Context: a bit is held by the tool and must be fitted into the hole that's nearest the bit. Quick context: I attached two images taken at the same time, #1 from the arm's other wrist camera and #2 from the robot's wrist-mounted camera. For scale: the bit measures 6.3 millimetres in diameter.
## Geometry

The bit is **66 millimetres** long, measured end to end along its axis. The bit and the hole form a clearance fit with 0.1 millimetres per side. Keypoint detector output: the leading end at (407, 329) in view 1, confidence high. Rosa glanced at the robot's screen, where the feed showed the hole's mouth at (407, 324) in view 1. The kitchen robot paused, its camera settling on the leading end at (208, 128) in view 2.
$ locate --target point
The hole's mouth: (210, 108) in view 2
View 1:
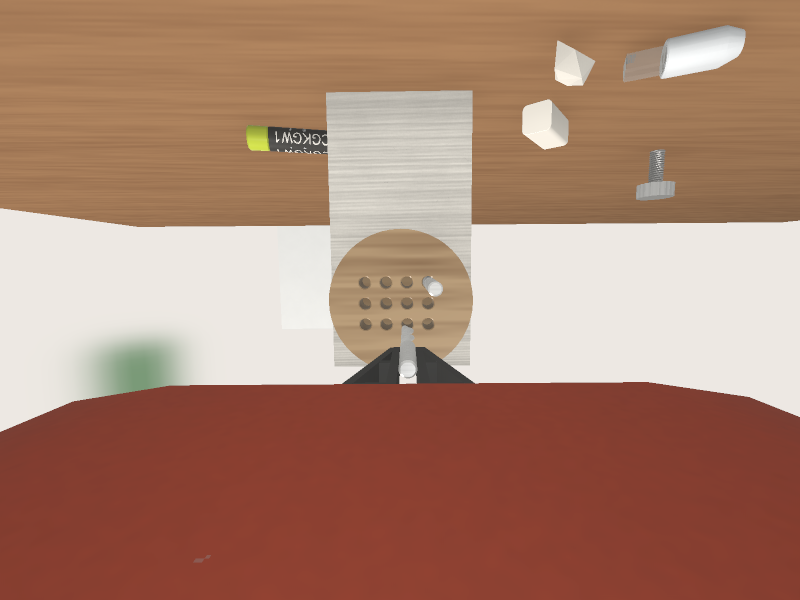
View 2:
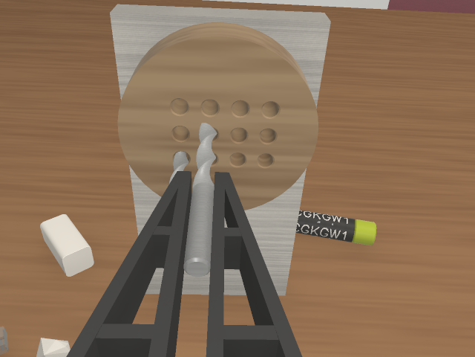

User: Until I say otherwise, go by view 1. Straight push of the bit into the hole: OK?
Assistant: Yes. It's lined up and straight, so push it straight in.
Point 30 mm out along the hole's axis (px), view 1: (407, 335)
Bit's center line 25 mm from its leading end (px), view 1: (407, 340)
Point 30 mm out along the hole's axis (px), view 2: (206, 149)
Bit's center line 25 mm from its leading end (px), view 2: (205, 167)
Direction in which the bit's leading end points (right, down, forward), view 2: [-0.02, -0.58, 0.82]
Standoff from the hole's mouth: 16.1 mm
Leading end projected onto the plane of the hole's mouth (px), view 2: (210, 108)
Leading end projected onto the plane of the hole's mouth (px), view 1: (407, 324)
